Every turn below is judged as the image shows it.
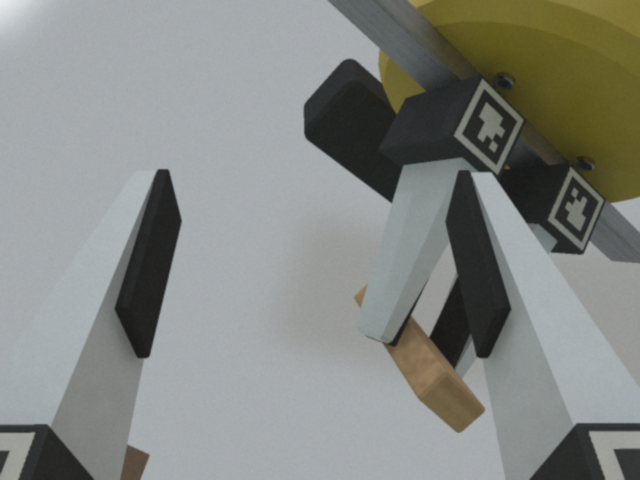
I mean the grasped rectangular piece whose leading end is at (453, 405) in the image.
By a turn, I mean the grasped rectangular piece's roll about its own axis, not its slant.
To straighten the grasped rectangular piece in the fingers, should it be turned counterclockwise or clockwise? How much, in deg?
counterclockwise, 10°
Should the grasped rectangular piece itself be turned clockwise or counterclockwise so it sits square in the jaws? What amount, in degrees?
counterclockwise, 10°
